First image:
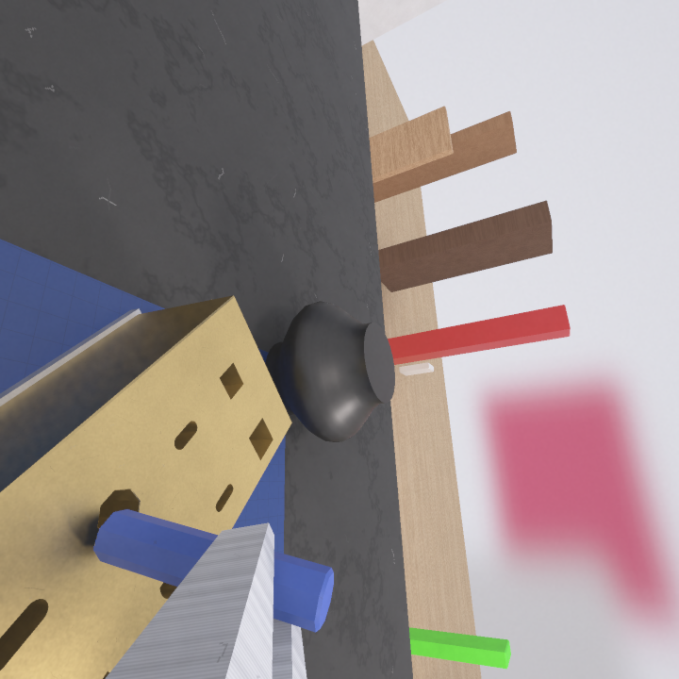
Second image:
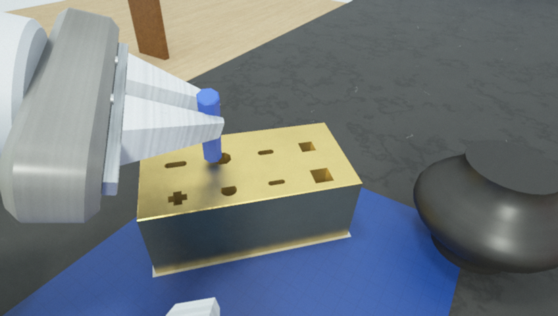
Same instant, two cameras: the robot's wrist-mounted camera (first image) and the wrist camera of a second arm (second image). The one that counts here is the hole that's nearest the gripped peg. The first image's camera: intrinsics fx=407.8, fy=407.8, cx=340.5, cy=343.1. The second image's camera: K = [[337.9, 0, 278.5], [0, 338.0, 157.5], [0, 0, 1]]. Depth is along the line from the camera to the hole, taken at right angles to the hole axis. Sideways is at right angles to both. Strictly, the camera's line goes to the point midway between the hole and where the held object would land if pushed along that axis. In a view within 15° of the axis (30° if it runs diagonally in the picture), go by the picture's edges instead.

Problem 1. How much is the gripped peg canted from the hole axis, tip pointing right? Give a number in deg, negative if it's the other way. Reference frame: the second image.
-1.2

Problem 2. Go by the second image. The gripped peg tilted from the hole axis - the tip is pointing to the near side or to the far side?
far side

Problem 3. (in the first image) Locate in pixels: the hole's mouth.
[120, 513]

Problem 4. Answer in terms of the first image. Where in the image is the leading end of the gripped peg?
[111, 533]

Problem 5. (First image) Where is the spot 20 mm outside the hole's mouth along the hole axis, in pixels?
[173, 517]

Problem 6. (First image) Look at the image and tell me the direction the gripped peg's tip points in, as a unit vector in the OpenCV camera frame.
[-0.96, -0.14, 0.25]

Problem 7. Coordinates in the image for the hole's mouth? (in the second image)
[222, 158]

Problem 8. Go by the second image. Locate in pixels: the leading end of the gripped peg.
[212, 155]

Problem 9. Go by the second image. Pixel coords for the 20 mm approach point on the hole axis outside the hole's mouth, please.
[220, 135]

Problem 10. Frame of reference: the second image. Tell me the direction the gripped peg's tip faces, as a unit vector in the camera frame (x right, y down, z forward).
[-0.12, 0.54, 0.84]

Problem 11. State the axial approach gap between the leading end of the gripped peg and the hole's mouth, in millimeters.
3 mm

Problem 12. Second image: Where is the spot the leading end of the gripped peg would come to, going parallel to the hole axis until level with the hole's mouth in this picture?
[212, 159]

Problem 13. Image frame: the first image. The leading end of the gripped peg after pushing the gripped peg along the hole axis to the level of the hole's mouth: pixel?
[102, 532]

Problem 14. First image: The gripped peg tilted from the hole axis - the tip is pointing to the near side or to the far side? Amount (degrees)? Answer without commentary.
near side, 14.4 degrees
